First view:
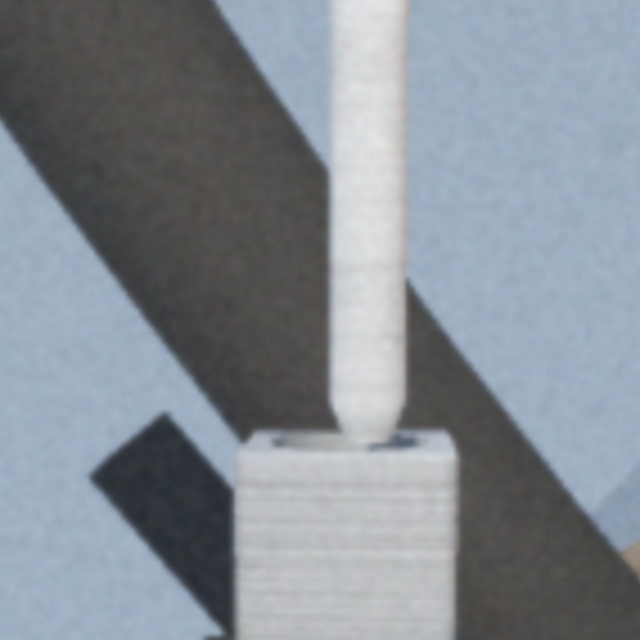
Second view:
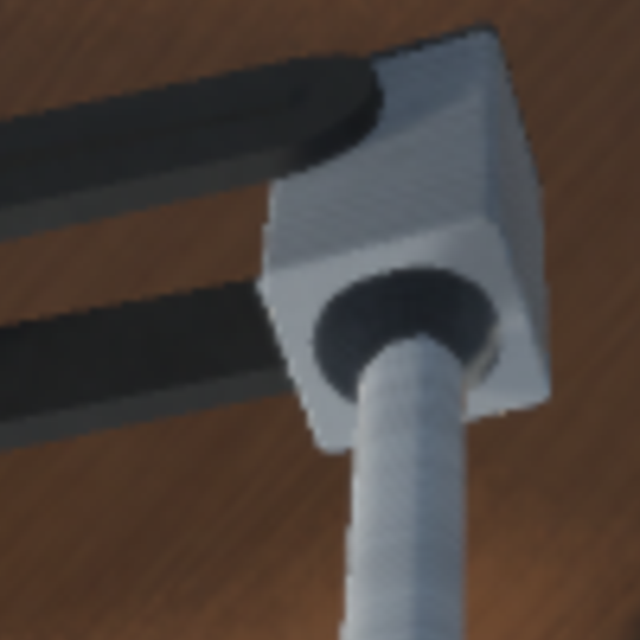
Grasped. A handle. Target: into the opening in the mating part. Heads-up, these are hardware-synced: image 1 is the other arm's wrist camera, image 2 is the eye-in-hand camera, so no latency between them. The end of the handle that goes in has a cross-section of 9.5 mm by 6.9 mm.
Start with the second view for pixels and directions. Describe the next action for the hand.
It's lined up and straight, so guide it straight in.
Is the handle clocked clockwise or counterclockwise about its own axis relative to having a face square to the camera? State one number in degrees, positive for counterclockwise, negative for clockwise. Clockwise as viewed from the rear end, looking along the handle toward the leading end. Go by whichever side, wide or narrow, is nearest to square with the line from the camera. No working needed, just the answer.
18
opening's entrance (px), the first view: (348,441)
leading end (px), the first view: (367,440)
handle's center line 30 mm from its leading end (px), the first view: (369,110)
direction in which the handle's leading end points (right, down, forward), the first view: [0.00, 0.98, 0.18]
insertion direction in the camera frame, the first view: [0.00, 0.98, 0.17]
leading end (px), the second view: (413,358)
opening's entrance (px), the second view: (407,341)
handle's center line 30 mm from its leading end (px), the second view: (406,561)
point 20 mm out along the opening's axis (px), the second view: (403,470)
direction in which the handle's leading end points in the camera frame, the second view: [0.05, -0.69, 0.73]
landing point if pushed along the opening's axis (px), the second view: (413,357)
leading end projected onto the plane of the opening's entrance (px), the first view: (367,441)
